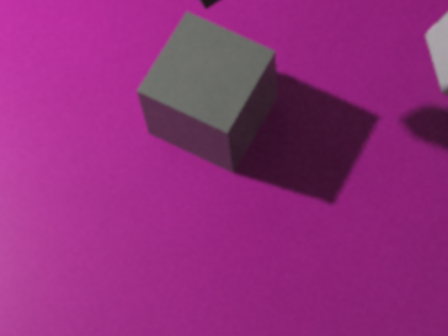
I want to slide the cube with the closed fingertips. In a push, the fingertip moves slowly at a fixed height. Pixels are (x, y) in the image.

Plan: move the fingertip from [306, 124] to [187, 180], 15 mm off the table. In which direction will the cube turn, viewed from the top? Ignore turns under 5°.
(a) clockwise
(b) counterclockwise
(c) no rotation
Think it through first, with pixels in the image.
In the image, it goes mostly left.
The center of mass is at [210, 93]. Projected to the push's height, it's at [212, 104].
The push's line passes below the center of mass.
Pushing left, below the center of mass, turns it clockwise.
Answer: a
